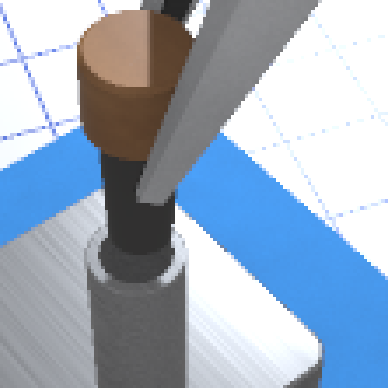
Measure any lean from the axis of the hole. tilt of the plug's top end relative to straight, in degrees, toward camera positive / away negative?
+3°
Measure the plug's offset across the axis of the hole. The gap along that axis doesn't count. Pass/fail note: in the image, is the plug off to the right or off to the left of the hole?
Off to the right
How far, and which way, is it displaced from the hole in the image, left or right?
1.0 mm right
